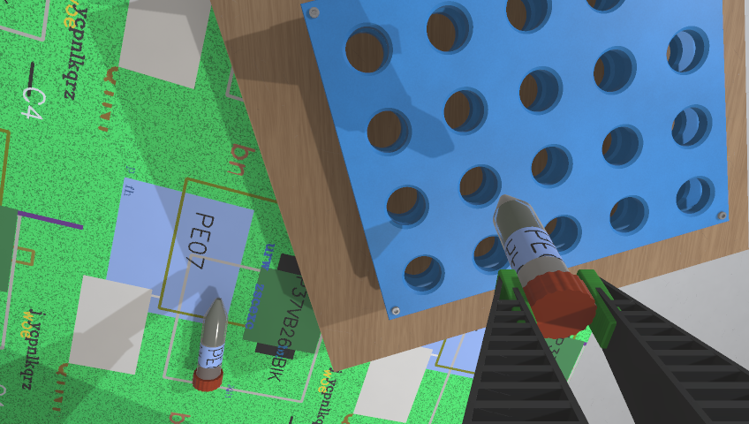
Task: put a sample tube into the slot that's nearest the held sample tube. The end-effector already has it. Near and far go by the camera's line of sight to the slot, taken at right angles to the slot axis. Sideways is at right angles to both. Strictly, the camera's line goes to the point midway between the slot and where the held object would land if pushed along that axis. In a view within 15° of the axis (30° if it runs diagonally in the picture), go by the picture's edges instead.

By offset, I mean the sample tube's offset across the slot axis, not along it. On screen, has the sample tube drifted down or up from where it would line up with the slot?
Up
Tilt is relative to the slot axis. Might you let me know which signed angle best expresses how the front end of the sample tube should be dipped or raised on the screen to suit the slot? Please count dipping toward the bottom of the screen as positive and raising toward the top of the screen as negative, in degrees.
+18°
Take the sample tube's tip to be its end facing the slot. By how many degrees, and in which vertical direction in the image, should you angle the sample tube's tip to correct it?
18° down
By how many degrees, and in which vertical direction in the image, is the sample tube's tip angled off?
18° up
